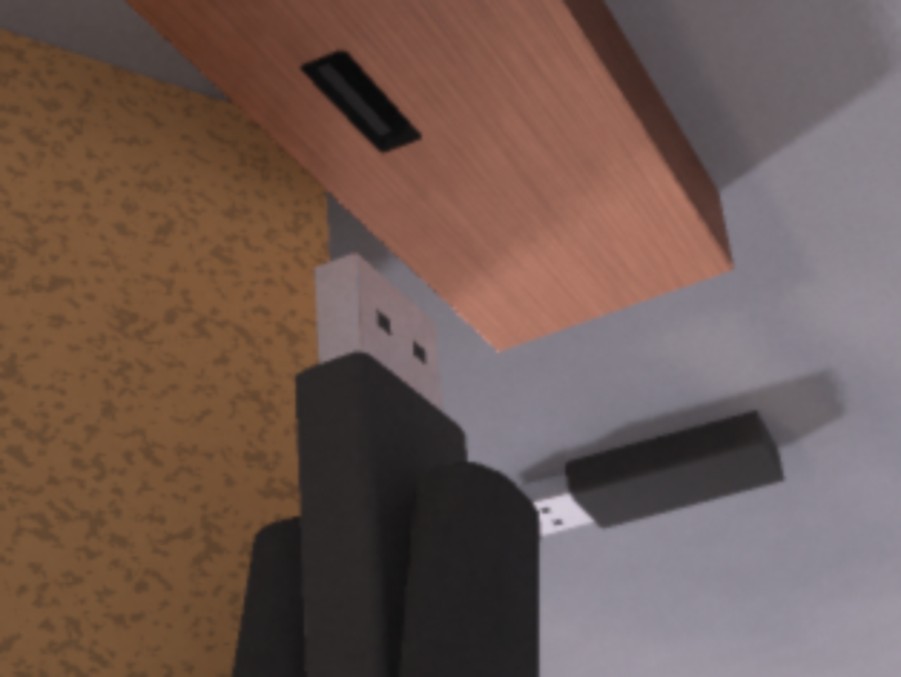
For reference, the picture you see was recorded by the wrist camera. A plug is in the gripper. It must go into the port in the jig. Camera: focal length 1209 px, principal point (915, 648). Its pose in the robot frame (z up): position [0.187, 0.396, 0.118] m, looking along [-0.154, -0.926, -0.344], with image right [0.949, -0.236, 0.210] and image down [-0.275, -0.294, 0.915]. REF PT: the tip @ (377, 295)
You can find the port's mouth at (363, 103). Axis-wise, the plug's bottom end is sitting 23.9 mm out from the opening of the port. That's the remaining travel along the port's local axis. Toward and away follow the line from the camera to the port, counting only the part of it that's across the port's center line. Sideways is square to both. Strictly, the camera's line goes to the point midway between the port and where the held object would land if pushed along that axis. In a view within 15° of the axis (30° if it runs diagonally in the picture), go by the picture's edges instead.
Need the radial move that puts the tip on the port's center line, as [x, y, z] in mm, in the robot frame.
[0.0, 0.0, 0.0]
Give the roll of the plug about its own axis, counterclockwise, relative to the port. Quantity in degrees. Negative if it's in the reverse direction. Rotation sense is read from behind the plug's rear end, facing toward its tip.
0
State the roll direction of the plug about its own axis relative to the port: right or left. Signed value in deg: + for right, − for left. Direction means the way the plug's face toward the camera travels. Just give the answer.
0
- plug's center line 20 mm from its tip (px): (390, 478)
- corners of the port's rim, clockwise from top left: (296, 66), (344, 47), (424, 138), (381, 154)
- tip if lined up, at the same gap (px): (377, 295)
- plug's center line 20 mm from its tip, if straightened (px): (390, 478)
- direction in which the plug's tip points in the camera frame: [-0.21, -0.92, 0.34]
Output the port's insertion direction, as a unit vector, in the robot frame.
[0.00, 0.00, -1.00]
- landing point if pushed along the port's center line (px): (363, 104)
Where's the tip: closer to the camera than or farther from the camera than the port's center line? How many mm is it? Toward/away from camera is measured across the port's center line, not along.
0.0 mm
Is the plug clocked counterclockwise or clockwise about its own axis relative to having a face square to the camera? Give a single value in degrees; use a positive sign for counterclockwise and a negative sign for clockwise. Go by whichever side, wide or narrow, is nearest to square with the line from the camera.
34
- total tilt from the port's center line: 0 degrees
